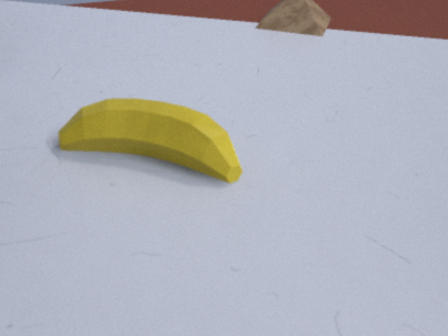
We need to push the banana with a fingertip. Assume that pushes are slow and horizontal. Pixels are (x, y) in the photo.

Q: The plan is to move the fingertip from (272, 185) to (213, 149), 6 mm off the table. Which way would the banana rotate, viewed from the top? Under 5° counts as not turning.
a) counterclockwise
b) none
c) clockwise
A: a
